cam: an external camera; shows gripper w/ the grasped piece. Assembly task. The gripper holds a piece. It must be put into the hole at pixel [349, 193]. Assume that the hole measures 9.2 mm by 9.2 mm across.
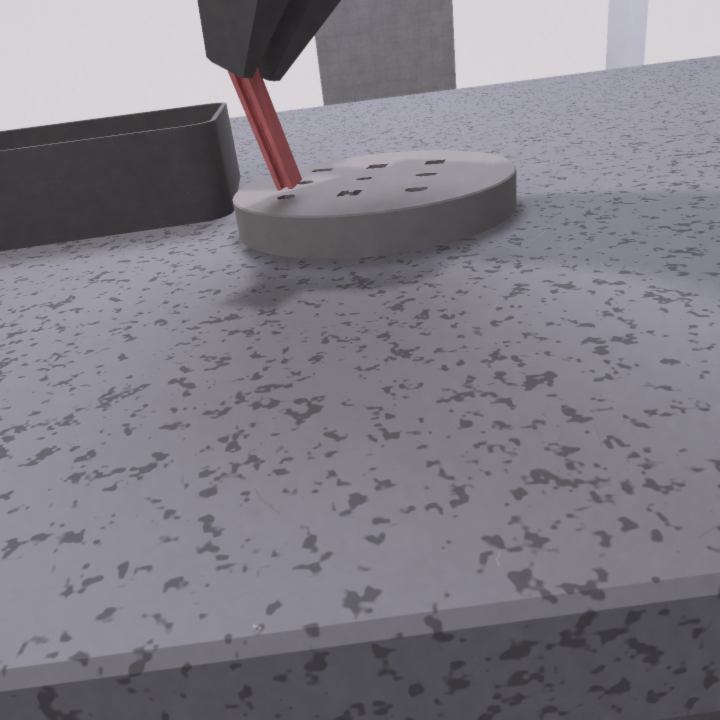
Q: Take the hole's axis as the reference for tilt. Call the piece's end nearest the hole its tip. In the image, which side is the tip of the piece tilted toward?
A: Right

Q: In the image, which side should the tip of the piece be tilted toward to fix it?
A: Left

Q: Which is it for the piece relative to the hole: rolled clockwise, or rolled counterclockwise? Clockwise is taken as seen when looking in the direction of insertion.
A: Clockwise

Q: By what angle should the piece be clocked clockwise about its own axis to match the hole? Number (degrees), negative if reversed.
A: -15

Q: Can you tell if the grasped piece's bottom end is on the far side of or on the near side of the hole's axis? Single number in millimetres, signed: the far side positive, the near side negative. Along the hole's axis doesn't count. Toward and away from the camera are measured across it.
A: +8

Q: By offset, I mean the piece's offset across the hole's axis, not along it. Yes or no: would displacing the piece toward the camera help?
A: Yes

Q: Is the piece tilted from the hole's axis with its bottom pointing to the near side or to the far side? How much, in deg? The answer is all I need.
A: 8° to the far side
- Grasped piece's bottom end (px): [289, 185]
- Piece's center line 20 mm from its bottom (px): [271, 139]
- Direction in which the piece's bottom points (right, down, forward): [0.31, 0.77, 0.56]
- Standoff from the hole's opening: 5 mm
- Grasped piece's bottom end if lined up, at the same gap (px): [348, 181]
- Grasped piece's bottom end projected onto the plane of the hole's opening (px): [291, 196]
